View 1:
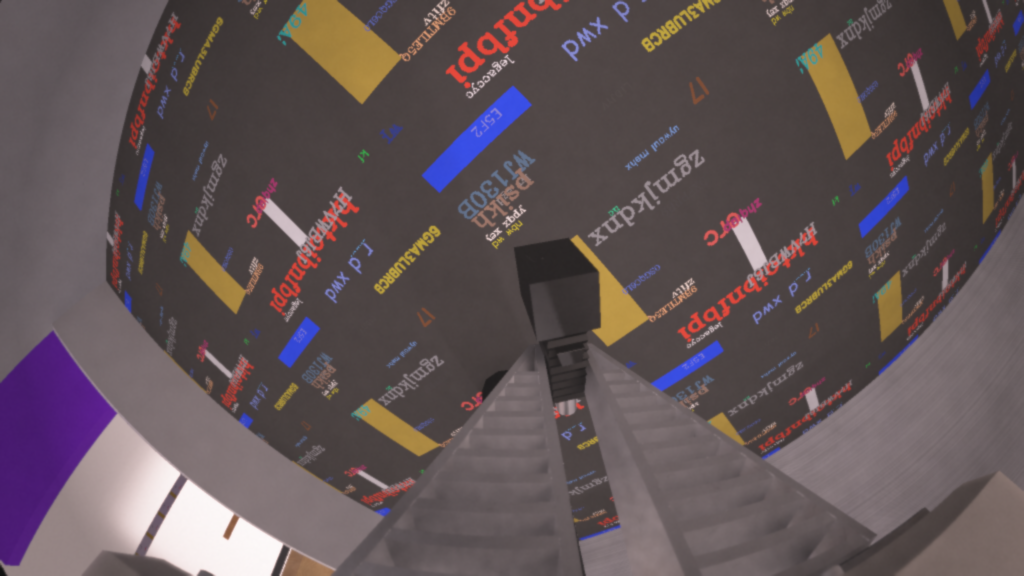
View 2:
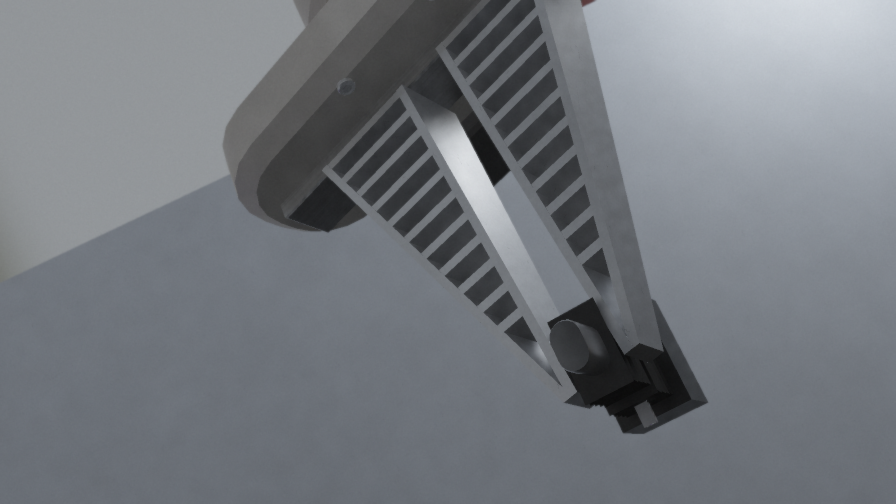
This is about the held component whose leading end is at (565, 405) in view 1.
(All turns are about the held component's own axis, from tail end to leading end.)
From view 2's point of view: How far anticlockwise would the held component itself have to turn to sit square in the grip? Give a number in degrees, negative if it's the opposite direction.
8
